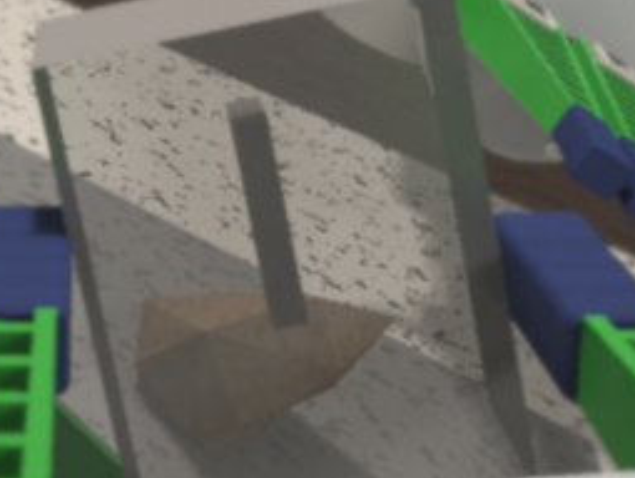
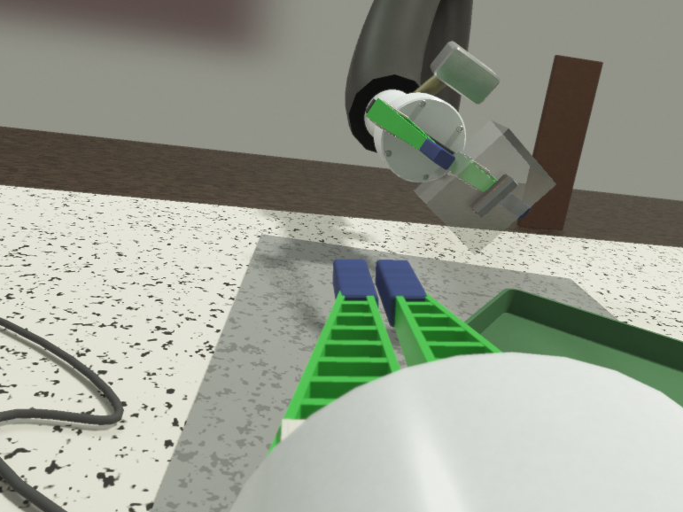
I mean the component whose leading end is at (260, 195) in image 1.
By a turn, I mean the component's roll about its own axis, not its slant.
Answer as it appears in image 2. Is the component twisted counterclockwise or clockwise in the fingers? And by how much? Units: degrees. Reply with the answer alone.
clockwise, 13°
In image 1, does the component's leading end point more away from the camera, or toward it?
away
